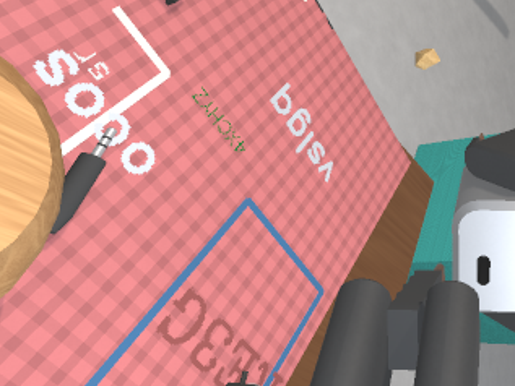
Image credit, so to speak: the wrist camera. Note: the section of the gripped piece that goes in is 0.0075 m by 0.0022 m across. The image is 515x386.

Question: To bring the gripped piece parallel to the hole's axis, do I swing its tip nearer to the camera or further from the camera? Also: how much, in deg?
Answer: nearer, 14 degrees
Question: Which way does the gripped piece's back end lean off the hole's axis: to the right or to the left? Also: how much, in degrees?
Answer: left, 7 degrees
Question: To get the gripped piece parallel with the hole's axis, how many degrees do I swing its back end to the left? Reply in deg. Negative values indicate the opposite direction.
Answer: -7
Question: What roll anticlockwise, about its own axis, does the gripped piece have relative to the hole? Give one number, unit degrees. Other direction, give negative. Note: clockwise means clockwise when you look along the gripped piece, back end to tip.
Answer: 2
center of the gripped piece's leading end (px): (440, 277)
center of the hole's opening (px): (483, 270)
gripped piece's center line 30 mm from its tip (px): (409, 329)
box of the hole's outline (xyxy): [477, 256, 489, 284]
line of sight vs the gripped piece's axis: 22 degrees
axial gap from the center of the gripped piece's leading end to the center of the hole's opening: 4.8 mm
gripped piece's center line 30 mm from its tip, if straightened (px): (422, 365)
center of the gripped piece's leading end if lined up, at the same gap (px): (482, 281)
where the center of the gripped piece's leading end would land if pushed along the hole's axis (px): (442, 267)
